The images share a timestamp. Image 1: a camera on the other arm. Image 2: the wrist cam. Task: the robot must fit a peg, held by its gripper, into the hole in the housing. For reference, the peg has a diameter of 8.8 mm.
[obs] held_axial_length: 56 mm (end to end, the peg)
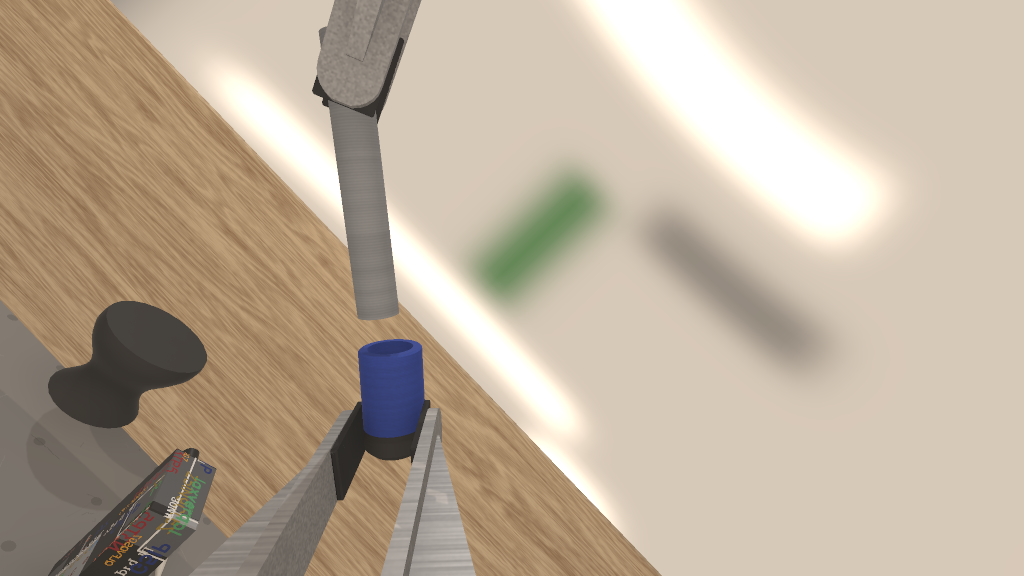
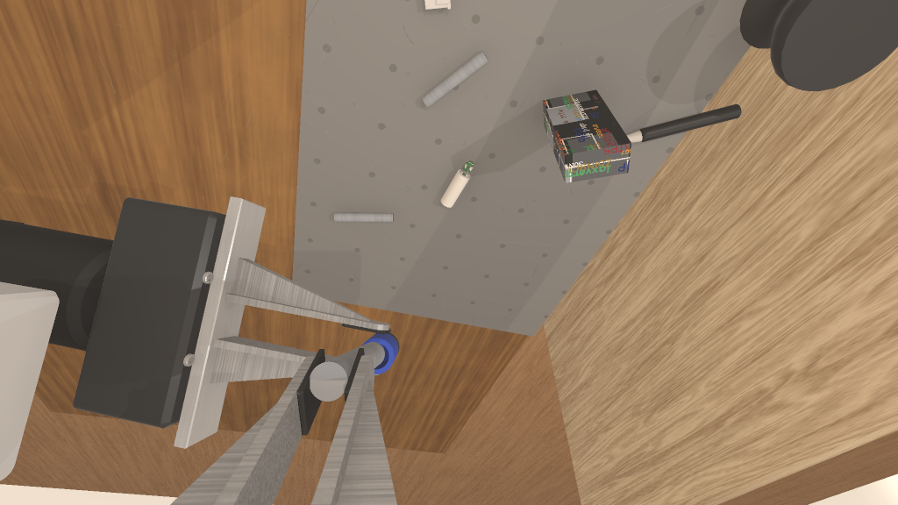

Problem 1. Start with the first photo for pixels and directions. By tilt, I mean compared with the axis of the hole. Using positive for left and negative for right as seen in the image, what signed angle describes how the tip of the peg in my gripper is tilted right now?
-3°

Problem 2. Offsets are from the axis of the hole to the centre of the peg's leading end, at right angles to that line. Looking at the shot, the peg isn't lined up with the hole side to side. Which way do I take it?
Right
